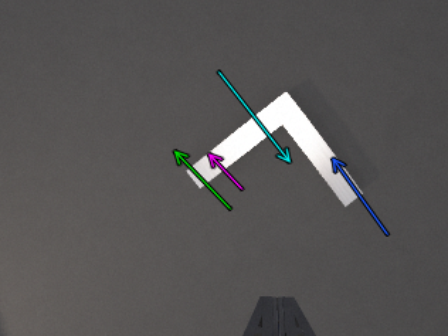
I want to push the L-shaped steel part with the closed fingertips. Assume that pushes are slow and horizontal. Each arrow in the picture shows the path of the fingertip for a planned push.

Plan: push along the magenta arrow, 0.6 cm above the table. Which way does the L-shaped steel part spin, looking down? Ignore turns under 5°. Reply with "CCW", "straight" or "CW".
CW
